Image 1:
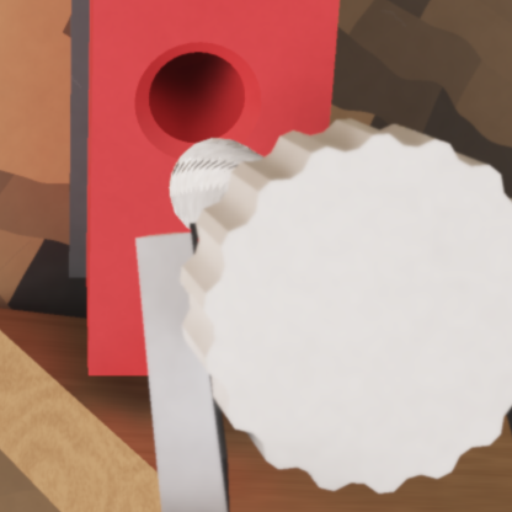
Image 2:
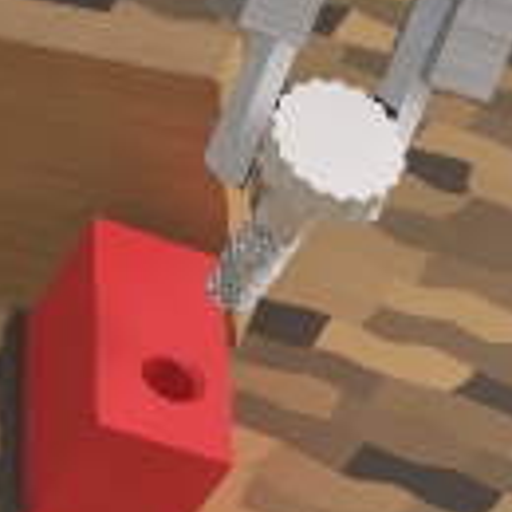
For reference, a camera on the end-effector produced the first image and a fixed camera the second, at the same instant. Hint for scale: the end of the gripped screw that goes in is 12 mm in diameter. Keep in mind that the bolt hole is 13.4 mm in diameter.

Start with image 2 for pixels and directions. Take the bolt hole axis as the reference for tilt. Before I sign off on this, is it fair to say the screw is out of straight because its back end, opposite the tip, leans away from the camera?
No

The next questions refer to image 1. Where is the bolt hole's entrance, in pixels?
[198, 102]

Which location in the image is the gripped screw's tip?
[216, 186]

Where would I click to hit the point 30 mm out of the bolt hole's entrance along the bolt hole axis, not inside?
[218, 189]

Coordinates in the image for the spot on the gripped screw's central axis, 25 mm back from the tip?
[269, 227]

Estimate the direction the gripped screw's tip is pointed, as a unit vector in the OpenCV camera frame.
[-0.22, -0.15, 0.96]

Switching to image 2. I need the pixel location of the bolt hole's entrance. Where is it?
[171, 373]

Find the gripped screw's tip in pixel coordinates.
[231, 290]

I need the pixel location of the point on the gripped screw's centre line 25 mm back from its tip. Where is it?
[274, 231]

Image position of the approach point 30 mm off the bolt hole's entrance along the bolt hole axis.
[234, 286]

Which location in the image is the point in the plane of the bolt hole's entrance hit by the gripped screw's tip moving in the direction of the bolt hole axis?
[172, 373]

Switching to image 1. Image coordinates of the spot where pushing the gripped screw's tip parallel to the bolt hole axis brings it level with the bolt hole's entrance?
[197, 103]
